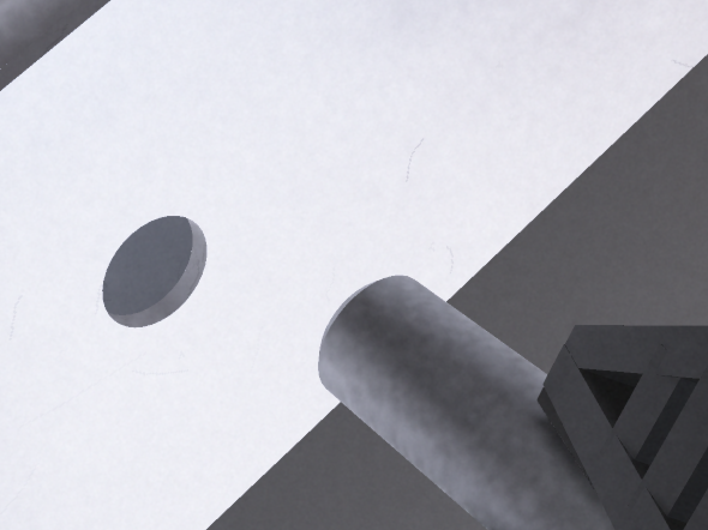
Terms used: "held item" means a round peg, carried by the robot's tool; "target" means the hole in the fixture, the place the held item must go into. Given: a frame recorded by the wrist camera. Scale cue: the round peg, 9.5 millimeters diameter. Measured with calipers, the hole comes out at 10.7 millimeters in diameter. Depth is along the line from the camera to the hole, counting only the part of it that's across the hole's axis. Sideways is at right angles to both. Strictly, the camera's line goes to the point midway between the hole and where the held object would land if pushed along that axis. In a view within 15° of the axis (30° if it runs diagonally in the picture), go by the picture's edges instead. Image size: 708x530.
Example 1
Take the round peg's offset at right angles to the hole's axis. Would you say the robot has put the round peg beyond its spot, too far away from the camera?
No

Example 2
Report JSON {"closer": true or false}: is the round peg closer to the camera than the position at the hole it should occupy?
{"closer": true}

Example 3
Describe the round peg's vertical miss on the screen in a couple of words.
Too far up

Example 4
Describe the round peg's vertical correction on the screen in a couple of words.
Move it down

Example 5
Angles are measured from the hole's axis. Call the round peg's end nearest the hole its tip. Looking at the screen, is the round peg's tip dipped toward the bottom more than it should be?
No

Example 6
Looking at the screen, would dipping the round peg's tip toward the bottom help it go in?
Yes
